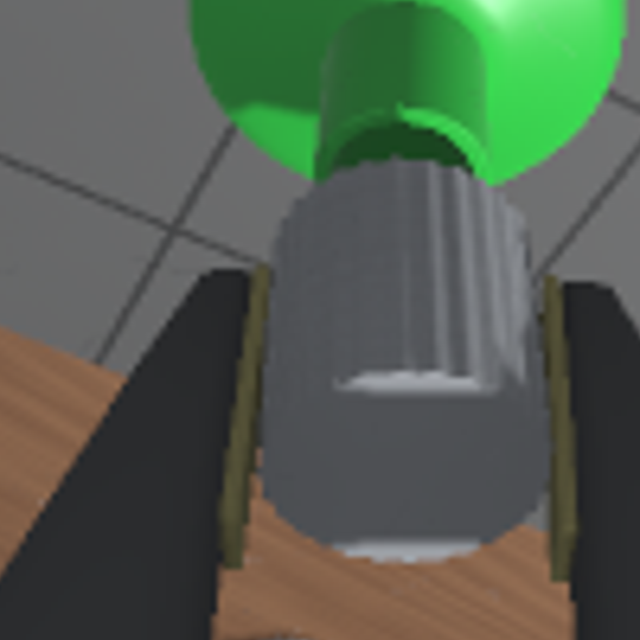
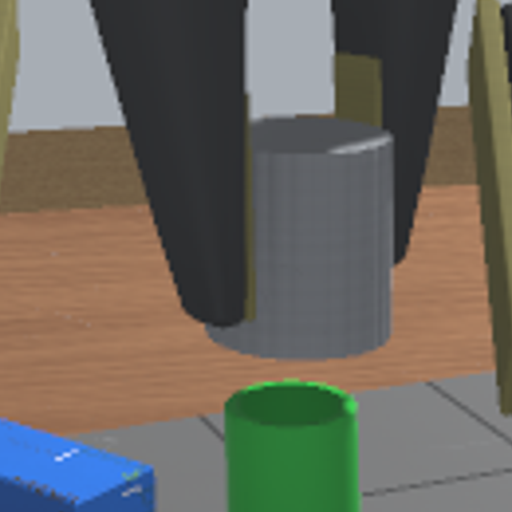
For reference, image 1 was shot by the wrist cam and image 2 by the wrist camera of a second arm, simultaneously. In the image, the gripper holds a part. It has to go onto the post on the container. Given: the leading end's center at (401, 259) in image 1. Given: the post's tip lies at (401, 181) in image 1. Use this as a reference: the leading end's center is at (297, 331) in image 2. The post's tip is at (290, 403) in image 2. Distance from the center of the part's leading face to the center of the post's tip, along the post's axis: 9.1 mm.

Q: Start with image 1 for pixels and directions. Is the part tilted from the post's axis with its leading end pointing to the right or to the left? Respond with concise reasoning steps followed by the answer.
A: Leading end at (401, 259)
20 mm back along its center line: (405, 434)
If it were straight, that would be at (394, 432)
The difference has a component of 10.4 px to the right
At about 13.08 px/mm, that's 10.4 / 13.08 = 0.8 mm
Its rear end leans asin(0.8 / 20) = 2° that way, so its leading end points to the left
Answer: Left

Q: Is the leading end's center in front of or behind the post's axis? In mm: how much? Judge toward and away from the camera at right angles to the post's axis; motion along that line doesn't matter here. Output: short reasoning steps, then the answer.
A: Image 1: leading end at (401, 259), post at (401, 181)
Image 2: leading end at (297, 331), post at (290, 403)
Let g be the gap along the axis, d the offset away from image 1's camera, and s the offset to the right in image 1
s ≈ 0.2 mm
In image 1 it looks 6.7 mm out along the axis: 0.62 g + 0.78 d = 6.7
In image 2 it looks 8.3 mm out along the axis: 0.94 g - 0.23 d + 0.26 s = 8.3
Solving: g = 9.1 mm, d = 1.4 mm
Answer: Behind, 1.4 mm

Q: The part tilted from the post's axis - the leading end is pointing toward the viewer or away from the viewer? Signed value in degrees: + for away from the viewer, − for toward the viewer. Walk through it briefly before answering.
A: If it were straight, the part would be seen about 41° from end-on
It's seen about 42° from end-on
Its rear end leans 42 - 41 = 1° away from the viewer, so its leading end points toward the viewer
Answer: -1

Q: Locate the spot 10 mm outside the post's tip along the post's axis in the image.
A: (398, 254)

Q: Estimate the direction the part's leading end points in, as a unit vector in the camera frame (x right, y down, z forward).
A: [0.04, -0.63, 0.78]

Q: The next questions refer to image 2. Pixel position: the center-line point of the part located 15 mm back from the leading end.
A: (297, 208)

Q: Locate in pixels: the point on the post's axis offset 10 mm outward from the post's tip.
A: (287, 322)

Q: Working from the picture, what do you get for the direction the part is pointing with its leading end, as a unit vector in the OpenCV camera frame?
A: [0.01, 1.00, 0.07]

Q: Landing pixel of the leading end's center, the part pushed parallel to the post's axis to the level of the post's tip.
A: (299, 405)

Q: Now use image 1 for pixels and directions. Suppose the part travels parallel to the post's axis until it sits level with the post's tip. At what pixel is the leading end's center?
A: (403, 193)
